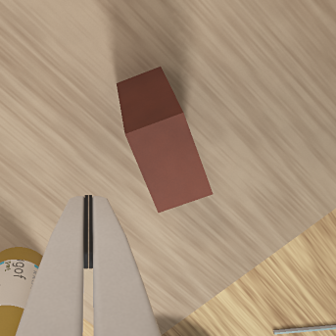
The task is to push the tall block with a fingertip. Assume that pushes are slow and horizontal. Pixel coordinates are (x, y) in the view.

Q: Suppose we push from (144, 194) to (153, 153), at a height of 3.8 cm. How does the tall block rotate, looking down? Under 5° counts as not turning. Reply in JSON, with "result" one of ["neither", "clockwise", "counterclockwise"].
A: {"result": "neither"}
